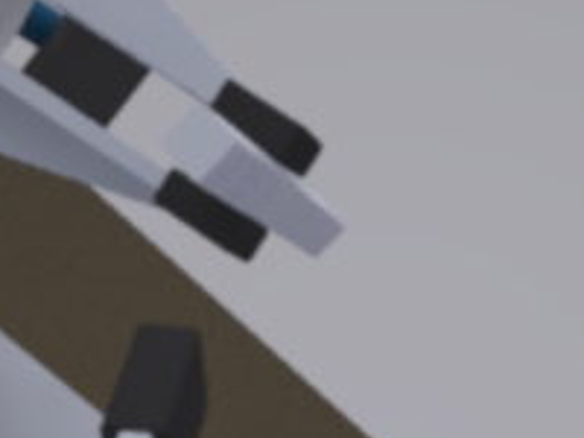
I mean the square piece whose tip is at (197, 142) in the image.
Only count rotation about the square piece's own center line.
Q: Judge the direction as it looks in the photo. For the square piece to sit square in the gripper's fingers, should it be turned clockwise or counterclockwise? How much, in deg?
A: counterclockwise, 12°

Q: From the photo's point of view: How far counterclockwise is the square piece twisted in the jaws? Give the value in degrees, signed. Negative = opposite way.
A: -12

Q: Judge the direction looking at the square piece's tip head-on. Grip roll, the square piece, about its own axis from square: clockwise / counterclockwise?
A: clockwise
